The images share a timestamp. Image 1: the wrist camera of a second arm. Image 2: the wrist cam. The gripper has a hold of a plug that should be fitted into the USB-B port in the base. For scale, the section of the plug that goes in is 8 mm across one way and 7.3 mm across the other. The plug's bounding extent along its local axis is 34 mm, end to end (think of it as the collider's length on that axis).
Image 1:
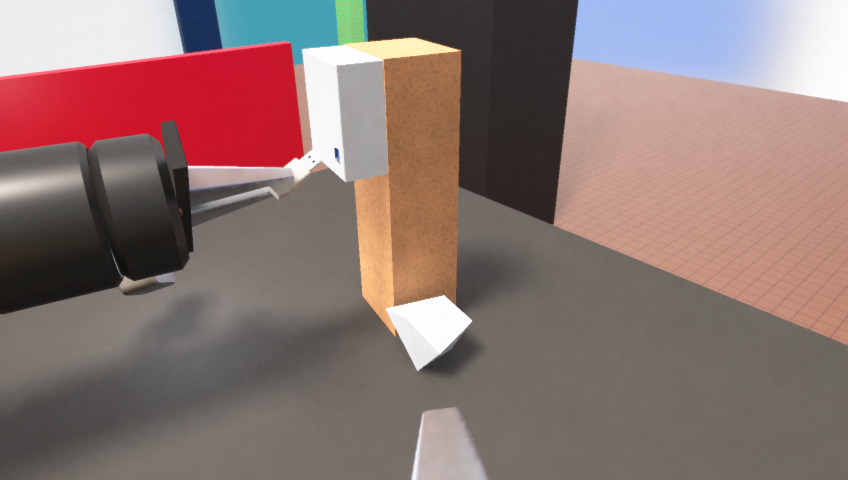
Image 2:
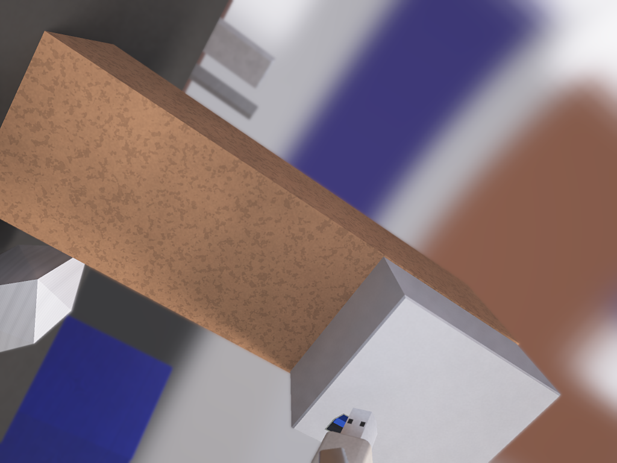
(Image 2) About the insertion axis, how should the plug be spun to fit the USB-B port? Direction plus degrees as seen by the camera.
CW 42°

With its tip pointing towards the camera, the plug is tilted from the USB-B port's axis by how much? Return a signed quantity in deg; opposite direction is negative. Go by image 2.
-8

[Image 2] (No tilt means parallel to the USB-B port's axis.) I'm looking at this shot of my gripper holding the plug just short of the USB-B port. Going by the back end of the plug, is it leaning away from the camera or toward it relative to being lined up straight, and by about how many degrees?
Toward the camera, 8°

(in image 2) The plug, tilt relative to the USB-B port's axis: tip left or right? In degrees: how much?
27° right

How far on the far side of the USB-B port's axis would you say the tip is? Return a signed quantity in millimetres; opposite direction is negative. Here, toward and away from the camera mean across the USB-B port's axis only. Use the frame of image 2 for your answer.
-9.2

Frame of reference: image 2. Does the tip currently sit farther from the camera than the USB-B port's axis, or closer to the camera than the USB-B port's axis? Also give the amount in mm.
9.2 mm closer

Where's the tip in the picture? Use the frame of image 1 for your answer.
x=318, y=155

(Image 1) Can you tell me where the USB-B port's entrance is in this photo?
x=337, y=155

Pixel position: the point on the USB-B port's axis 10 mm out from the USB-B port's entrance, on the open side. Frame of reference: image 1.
x=320, y=158

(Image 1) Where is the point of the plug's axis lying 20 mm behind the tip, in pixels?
x=292, y=176

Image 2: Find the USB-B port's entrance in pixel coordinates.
x=343, y=426

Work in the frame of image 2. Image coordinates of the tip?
x=363, y=419

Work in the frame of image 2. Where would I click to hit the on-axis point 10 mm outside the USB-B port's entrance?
x=348, y=453

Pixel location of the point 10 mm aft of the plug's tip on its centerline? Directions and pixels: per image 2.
x=352, y=445

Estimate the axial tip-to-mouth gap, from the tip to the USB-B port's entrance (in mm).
7.8

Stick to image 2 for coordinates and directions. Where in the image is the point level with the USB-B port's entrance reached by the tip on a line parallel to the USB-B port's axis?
x=358, y=400

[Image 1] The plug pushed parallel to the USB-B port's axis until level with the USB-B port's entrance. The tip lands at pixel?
x=330, y=153

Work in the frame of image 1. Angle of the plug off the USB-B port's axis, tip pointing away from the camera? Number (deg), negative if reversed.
6

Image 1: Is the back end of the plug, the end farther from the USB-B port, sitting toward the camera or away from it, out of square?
Toward the camera

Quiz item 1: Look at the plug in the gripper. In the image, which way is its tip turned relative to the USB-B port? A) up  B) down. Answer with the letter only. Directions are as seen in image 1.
A
